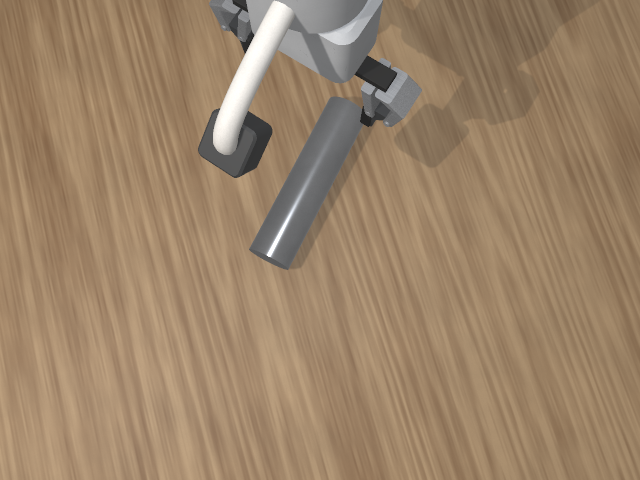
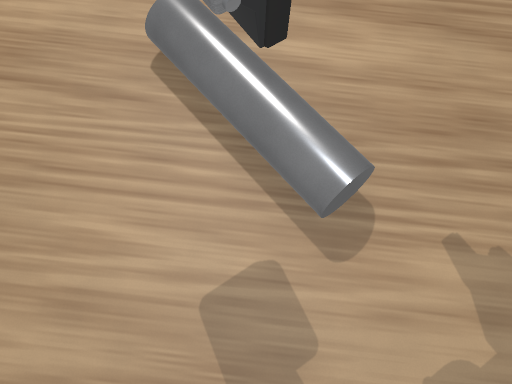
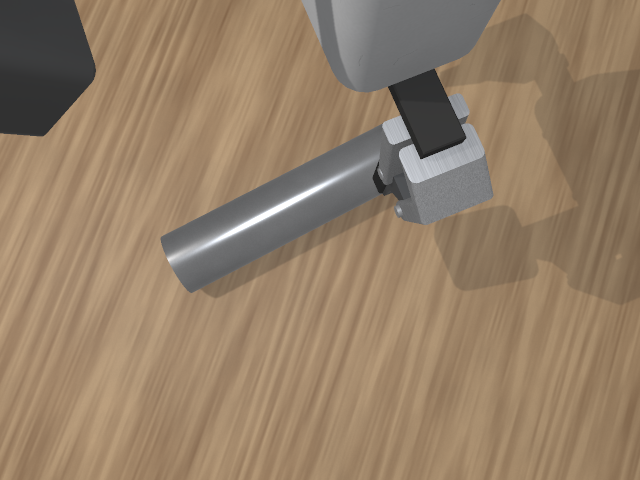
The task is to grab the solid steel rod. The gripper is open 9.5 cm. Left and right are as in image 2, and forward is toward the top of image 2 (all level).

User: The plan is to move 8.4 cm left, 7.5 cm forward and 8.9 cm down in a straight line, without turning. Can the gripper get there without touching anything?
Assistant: Yes.
